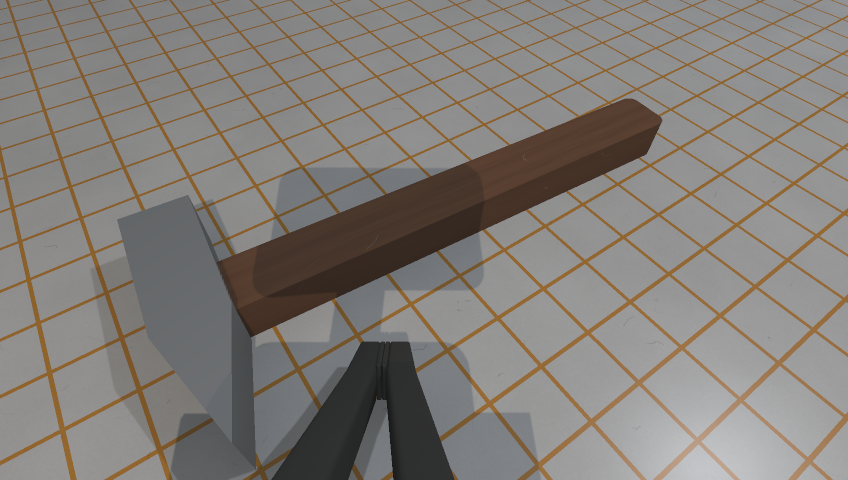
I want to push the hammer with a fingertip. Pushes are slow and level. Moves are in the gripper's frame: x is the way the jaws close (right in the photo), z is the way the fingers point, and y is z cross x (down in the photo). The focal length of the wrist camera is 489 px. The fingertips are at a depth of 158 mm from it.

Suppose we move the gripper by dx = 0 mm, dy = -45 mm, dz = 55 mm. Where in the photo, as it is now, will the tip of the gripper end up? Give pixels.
[392, 199]

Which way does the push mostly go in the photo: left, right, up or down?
up

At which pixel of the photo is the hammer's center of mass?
[232, 288]

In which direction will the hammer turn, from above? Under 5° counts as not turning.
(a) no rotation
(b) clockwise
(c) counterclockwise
c

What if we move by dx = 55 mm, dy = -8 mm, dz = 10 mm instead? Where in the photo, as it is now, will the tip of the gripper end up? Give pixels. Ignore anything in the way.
[546, 321]
